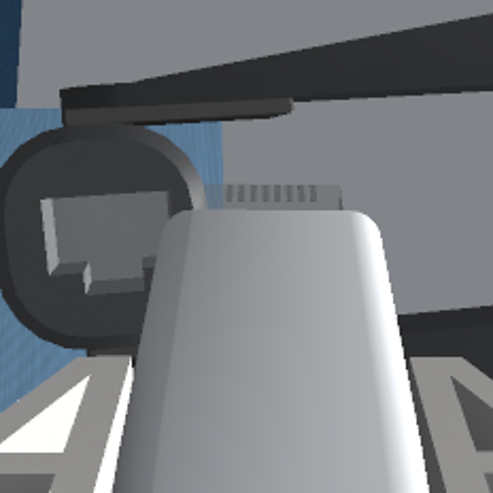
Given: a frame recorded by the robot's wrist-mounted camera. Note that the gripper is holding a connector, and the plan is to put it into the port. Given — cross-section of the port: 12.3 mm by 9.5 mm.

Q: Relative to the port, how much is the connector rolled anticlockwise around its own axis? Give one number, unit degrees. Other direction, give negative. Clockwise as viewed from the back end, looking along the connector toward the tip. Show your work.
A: Across its tip, its midline runs from (203, 219) to (338, 219)
Matched to the port, that would run from (204, 222) to (338, 216)
So it's rolled about 3° clockwise
Final answer: -3
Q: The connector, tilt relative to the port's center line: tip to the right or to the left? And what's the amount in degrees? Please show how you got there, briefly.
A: Tip at (271, 219)
30 mm back along its center line: (271, 403)
If it were straight, that would be at (325, 239)
The difference has a component of 50.7 px to the left
At about 15.72 px/mm, that's 50.7 / 15.72 = 3.2 mm
Its back end leans asin(3.2 / 30) = 6° that way, so its tip points to the right
Final answer: 6 degrees right
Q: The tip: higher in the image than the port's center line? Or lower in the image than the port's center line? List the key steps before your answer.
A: Tip at (271, 219), port at (109, 232)
Gap along the axis ≈ 15.0 mm
Pushed straight in, it lands at (254, 213)
Its miss has a component of 18.8 px toward the top of the picture
Scale that way ≈ 10.3 px/mm
Offset = 18.8 / 10.3 = 1.8 mm
Final answer: higher
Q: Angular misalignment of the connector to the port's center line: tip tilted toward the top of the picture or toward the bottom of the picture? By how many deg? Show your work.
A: Tip at (271, 219)
30 mm back along its center line: (271, 403)
If it were straight, that would be at (325, 239)
The difference has a component of 166.6 px toward the bottom of the picture
At about 15.74 px/mm, that's 166.6 / 15.74 = 10.6 mm
Its back end leans asin(10.6 / 30) = 21° that way, so its tip points toward the top of the picture
Final answer: 21 degrees up
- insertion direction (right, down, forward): [-0.16, -0.16, 0.97]
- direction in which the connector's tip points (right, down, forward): [-0.04, -0.50, 0.86]
